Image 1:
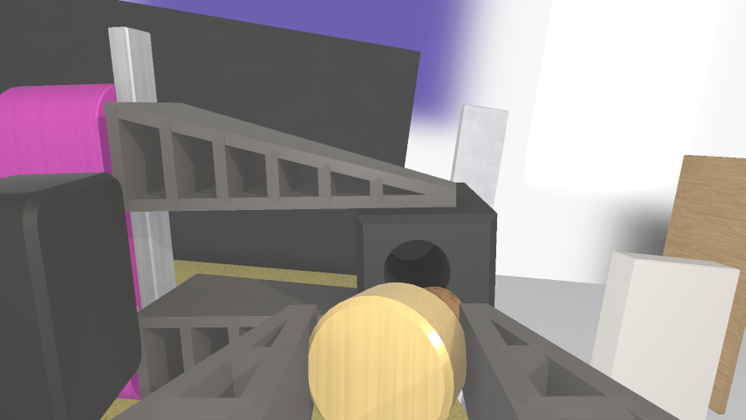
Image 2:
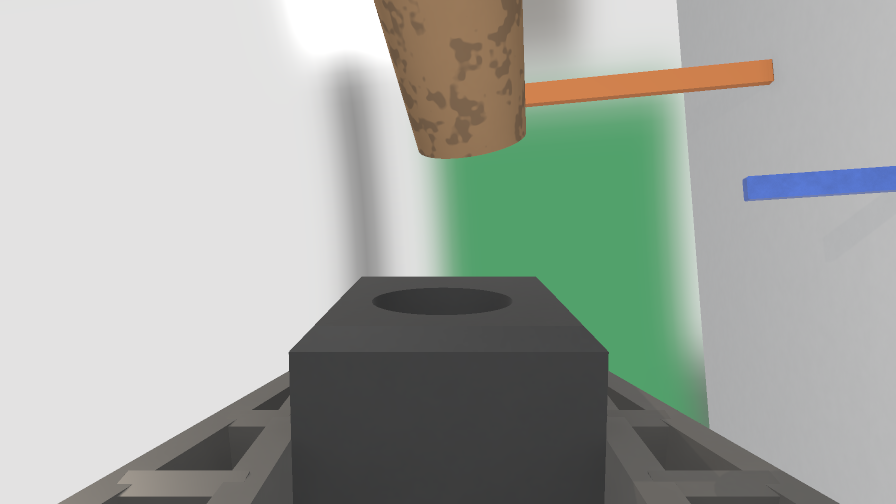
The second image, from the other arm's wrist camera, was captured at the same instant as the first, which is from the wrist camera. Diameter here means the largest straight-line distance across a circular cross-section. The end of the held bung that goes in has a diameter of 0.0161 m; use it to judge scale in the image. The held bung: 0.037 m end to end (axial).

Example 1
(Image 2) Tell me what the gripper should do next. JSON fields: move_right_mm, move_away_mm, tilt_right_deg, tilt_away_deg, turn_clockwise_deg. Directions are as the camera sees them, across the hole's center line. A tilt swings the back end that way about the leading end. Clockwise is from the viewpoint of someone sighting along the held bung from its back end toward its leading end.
{"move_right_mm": -3.4, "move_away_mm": -2.7, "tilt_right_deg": 10, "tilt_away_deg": 20, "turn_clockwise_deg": 0}
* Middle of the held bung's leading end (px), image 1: [435, 317]
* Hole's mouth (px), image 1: [417, 272]
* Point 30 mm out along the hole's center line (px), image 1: [427, 325]
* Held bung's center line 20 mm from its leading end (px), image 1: [407, 344]
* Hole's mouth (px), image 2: [442, 299]
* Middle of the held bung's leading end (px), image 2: [471, 140]
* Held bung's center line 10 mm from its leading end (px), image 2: [457, 53]
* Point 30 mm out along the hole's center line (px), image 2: [442, 36]
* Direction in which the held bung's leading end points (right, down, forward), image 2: [0.17, 0.89, 0.43]
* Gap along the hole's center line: 18.7 mm
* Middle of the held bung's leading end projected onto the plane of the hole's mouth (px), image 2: [471, 295]
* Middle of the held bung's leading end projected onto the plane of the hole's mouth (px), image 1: [427, 285]
